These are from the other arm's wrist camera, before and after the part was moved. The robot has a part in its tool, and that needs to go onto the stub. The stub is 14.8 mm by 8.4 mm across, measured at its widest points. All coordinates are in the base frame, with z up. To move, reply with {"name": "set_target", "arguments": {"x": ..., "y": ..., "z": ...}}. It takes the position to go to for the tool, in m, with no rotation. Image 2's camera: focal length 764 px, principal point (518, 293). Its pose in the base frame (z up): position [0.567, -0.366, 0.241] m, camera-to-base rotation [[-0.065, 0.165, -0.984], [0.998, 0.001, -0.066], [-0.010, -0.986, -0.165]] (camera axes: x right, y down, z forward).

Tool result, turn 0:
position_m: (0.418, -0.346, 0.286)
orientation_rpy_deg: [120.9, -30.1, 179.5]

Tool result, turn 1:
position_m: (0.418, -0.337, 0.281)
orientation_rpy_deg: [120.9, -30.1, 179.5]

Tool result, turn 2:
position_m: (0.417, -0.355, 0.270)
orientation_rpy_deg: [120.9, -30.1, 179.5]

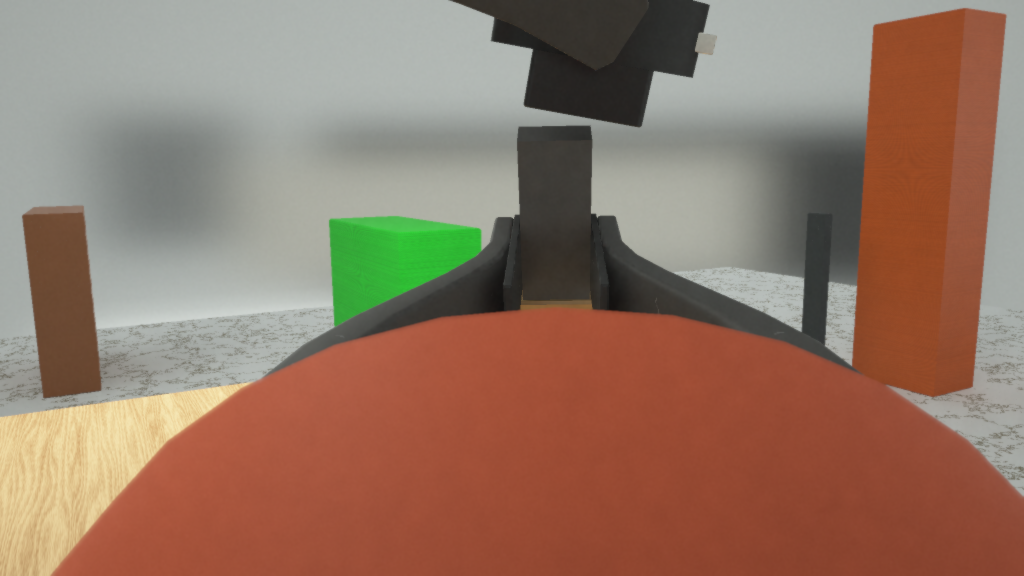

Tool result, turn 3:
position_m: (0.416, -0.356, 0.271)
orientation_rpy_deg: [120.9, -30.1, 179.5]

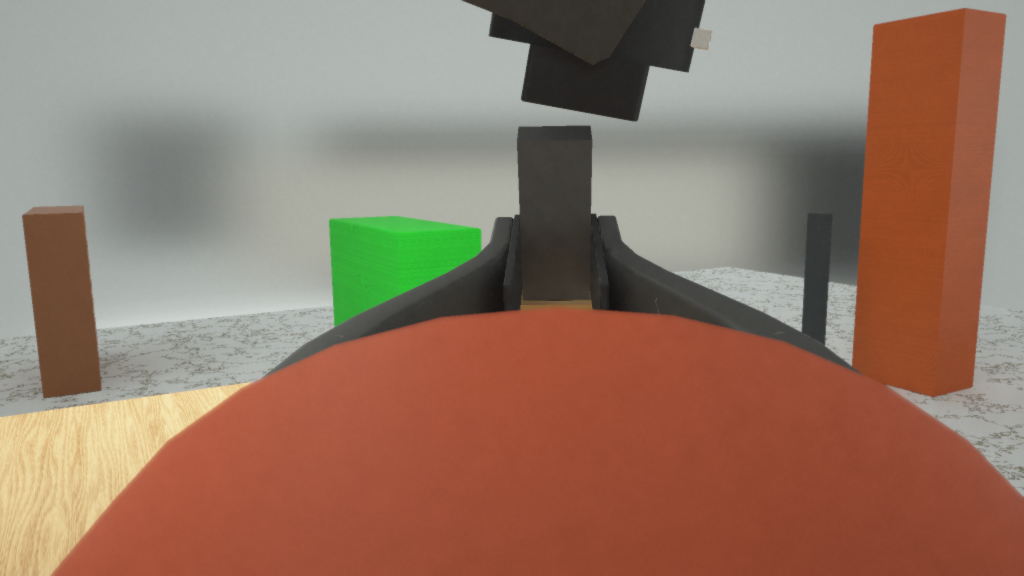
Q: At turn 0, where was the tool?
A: (0.418, -0.346, 0.286)
